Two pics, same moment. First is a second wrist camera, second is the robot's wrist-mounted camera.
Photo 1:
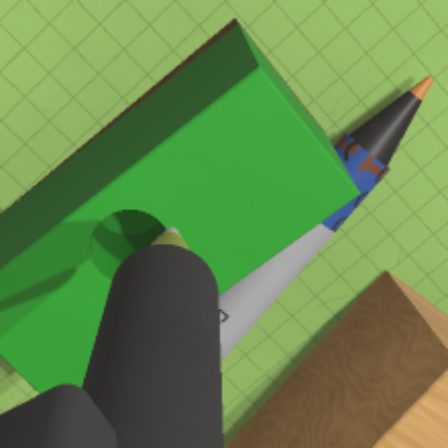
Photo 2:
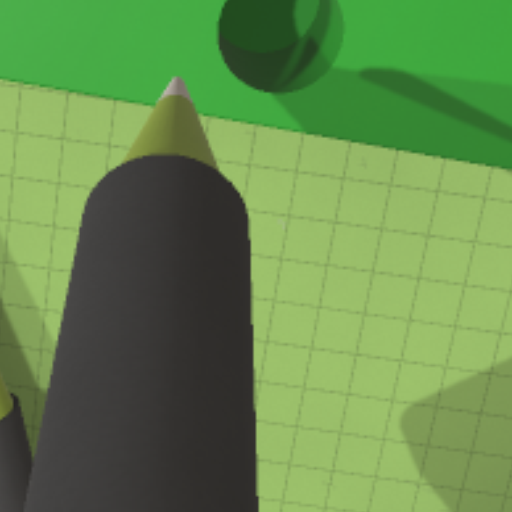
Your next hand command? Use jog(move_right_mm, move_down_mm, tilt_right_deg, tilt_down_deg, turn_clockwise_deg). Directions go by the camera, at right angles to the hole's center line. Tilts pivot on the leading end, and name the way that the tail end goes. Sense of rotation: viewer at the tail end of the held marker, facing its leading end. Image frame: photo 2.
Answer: jog(16.7, -2.5, 3, -9, 0)
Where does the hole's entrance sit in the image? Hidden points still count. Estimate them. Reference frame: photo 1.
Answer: (130, 247)
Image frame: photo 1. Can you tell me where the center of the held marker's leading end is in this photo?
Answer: (172, 231)
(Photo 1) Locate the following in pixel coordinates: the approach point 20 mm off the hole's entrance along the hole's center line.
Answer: (130, 285)
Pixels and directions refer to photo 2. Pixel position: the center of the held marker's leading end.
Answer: (177, 83)
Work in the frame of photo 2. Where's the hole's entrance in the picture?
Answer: (280, 31)
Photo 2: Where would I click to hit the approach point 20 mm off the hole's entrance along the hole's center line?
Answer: (295, 61)
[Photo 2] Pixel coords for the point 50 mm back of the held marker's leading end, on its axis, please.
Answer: (162, 269)
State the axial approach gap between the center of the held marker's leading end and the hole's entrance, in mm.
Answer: 22.5 mm
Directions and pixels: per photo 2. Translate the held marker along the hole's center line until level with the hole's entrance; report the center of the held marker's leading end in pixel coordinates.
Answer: (173, 47)
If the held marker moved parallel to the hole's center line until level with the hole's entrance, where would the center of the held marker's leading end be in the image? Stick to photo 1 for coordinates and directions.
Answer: (167, 191)
